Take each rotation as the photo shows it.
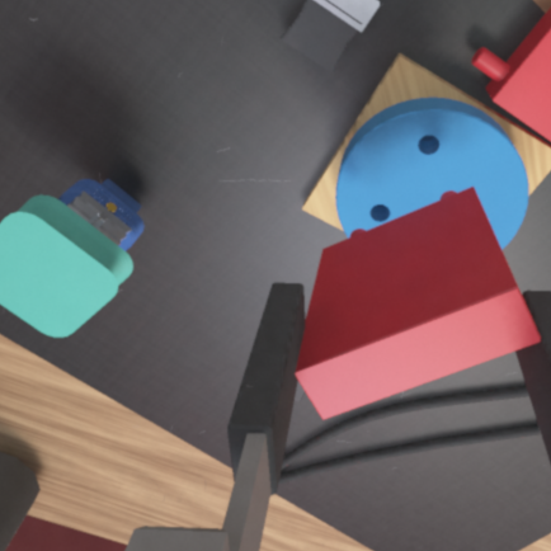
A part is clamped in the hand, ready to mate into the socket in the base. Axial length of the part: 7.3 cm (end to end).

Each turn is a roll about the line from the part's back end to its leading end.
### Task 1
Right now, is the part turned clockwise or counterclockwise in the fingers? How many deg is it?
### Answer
counterclockwise, 26.7°
